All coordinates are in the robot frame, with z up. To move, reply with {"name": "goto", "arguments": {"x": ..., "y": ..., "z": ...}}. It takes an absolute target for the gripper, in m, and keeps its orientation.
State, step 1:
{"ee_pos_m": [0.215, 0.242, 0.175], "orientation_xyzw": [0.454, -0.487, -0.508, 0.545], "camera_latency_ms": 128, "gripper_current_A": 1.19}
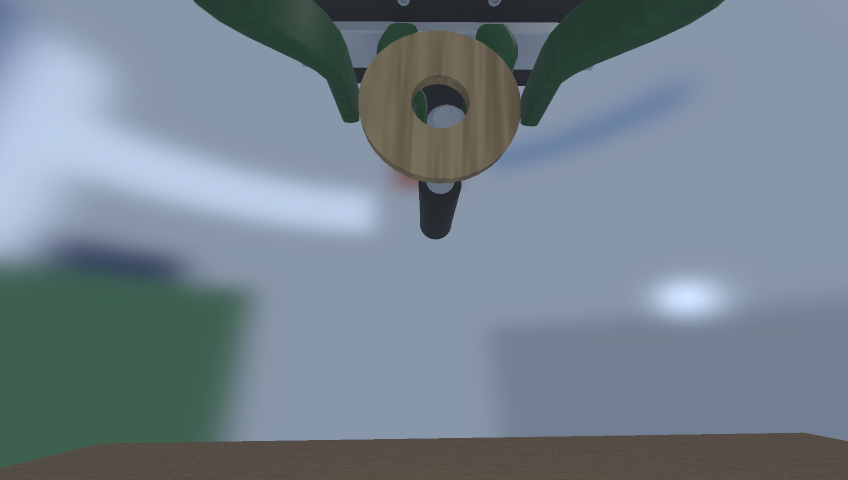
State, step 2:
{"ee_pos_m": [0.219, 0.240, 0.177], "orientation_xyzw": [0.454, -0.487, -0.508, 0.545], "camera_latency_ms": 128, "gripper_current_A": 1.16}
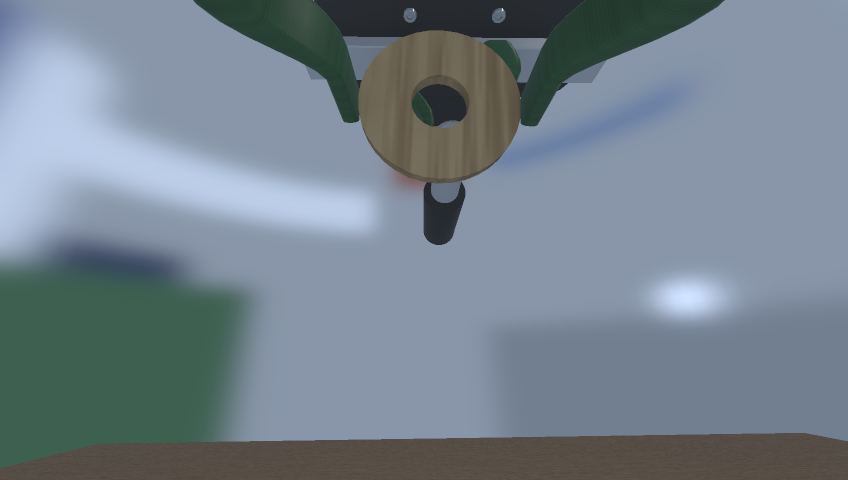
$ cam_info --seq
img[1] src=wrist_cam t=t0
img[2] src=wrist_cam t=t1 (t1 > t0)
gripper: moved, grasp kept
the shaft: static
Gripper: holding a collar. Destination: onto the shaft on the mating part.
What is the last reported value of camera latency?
128 ms
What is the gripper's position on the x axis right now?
0.219
